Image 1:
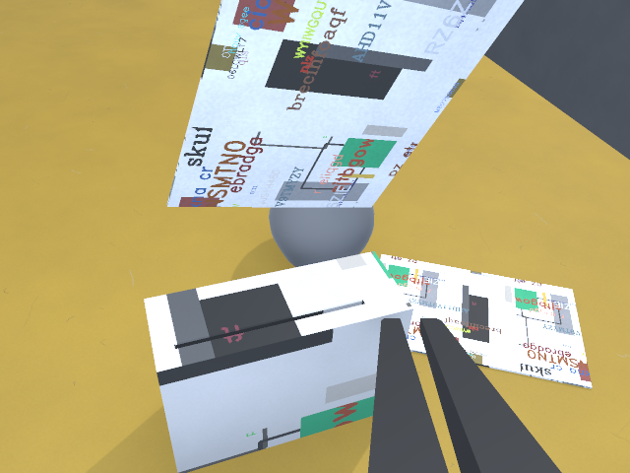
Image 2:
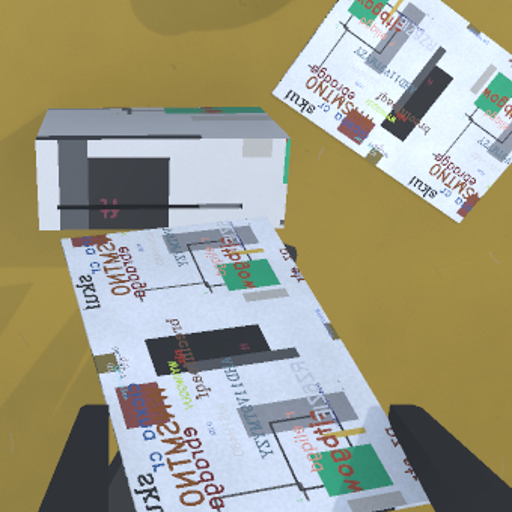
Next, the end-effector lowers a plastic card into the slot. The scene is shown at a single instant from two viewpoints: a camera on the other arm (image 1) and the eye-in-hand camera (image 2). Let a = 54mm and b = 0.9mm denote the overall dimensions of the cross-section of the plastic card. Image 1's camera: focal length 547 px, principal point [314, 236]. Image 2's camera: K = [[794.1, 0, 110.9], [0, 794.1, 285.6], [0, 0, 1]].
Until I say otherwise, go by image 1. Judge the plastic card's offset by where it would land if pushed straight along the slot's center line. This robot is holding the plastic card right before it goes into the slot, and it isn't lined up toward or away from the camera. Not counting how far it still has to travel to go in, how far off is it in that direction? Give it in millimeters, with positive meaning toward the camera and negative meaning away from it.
-5.8 mm

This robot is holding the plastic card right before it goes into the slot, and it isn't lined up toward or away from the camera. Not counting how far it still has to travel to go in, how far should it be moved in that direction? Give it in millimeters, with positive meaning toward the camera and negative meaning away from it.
+5.8 mm

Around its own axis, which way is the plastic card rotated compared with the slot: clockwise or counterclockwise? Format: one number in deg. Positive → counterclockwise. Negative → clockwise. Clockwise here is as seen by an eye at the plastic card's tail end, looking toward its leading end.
0

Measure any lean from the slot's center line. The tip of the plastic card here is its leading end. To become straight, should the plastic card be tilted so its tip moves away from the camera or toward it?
It should be tilted so its tip moves toward the camera.

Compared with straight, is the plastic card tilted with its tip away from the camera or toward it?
It's tilted with its tip away from the camera.

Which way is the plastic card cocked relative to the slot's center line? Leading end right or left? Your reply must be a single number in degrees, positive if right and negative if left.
-18
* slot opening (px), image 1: [274, 322]
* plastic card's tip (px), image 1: [277, 206]
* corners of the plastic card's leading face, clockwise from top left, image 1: [173, 204], [365, 205], [366, 207], [173, 207]
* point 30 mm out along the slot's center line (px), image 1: [274, 239]
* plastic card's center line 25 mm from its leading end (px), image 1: [314, 136]
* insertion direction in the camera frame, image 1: [-0.05, 0.78, 0.62]
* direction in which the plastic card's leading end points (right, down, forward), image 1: [-0.36, 0.56, 0.75]
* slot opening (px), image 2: [149, 207]
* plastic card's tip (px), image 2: [166, 228]
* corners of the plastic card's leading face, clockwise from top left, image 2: [66, 238], [261, 216], [260, 219], [66, 240]
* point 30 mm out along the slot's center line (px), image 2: [154, 240]
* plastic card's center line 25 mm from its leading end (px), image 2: [195, 294]
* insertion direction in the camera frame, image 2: [0.00, -0.39, 0.92]
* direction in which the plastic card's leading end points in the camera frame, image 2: [-0.22, -0.66, 0.72]
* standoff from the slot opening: 35.7 mm
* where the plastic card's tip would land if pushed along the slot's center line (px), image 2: [158, 189]
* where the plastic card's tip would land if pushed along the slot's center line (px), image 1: [277, 307]

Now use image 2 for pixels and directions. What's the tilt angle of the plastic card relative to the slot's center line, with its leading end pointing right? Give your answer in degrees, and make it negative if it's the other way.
-9

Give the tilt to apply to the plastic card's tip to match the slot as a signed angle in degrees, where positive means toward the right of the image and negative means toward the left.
+9°
